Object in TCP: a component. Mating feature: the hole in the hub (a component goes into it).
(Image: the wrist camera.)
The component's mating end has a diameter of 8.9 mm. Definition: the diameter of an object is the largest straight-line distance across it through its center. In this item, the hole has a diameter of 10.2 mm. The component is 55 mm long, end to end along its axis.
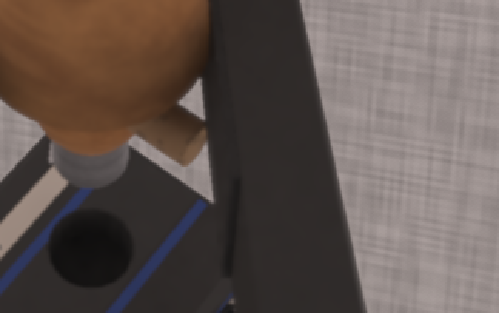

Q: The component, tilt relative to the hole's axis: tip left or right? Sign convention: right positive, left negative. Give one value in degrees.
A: 1
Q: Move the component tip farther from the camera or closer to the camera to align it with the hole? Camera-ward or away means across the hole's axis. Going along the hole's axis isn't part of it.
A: Closer
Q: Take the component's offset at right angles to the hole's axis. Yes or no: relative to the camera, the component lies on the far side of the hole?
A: Yes
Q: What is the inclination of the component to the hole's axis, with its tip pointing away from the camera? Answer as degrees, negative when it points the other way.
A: -1
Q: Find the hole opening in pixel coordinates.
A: (91, 247)
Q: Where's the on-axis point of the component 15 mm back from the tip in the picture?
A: (90, 86)
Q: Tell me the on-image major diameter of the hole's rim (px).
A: 83
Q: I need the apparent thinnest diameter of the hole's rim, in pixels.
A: 77
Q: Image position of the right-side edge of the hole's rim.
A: (132, 249)
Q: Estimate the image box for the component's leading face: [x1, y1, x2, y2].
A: [54, 125, 126, 188]
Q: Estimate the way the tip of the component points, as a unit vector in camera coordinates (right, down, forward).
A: [-0.01, 0.63, 0.77]
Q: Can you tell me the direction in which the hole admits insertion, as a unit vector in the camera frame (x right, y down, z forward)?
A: [-0.03, 0.62, 0.78]
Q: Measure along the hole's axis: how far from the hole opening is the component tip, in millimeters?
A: 12 mm
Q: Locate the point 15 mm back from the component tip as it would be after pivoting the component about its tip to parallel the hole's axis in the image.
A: (93, 87)
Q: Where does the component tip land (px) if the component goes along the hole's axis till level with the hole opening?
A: (88, 203)
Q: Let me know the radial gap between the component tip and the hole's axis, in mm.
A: 6
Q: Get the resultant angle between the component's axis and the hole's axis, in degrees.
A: 1
